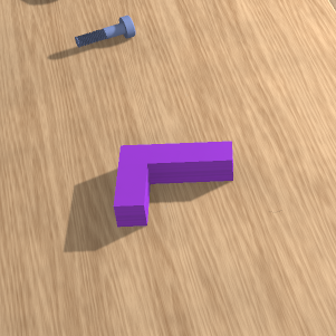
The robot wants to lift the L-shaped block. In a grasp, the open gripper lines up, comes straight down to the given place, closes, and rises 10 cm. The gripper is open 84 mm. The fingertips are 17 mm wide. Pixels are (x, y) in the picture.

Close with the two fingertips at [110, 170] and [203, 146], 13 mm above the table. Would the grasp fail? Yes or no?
Yes
